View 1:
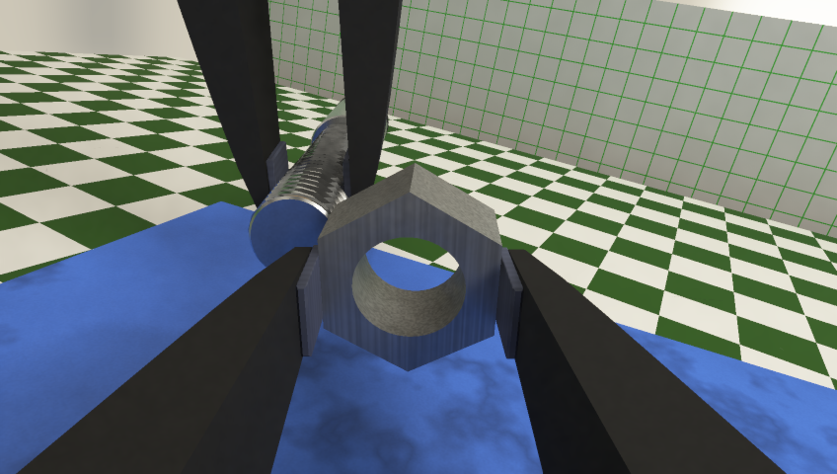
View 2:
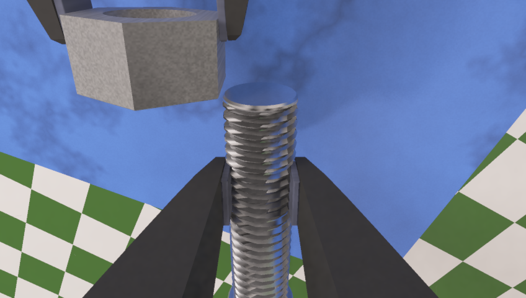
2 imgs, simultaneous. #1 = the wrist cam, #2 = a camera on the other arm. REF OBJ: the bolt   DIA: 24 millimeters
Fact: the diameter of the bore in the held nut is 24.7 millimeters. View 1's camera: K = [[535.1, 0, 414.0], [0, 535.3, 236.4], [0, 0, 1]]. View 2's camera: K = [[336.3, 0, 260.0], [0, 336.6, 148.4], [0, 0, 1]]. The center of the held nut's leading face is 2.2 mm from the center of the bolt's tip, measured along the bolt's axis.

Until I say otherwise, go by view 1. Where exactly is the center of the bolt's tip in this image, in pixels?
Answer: [293, 239]

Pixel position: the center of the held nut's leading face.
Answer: [413, 248]

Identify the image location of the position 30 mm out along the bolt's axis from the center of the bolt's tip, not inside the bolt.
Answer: [259, 298]

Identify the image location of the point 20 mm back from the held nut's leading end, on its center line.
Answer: [408, 288]

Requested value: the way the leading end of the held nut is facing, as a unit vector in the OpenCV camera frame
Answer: [0.05, -0.42, 0.91]

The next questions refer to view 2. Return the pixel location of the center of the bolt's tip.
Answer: [260, 92]

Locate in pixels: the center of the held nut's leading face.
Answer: [158, 85]

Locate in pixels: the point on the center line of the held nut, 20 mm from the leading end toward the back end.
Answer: [151, 14]

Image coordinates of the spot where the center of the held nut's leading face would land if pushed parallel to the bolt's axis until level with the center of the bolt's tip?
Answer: [159, 92]

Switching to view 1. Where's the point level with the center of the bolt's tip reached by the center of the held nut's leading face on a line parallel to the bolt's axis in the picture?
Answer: [414, 244]

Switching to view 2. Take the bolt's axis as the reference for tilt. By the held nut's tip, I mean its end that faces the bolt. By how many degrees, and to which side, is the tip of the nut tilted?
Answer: 2° to the left

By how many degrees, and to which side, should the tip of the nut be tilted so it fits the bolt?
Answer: 2° to the right

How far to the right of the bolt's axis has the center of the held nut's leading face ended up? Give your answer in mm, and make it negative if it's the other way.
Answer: -30.3

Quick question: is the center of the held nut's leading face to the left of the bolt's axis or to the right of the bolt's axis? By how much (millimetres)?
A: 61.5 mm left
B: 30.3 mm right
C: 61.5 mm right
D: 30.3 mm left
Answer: D

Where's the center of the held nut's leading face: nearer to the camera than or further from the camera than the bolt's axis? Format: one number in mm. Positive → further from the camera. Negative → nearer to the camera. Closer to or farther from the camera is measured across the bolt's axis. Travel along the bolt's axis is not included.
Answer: +5.4

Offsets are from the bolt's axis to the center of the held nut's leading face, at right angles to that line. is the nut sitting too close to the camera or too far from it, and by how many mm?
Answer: too far from the camera, 5.4 mm

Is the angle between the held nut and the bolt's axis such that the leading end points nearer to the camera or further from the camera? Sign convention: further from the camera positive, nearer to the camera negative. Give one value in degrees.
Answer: -1

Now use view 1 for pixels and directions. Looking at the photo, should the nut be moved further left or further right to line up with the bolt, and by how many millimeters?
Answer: Further left, 29.6 mm

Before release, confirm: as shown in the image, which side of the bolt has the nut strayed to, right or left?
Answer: Right
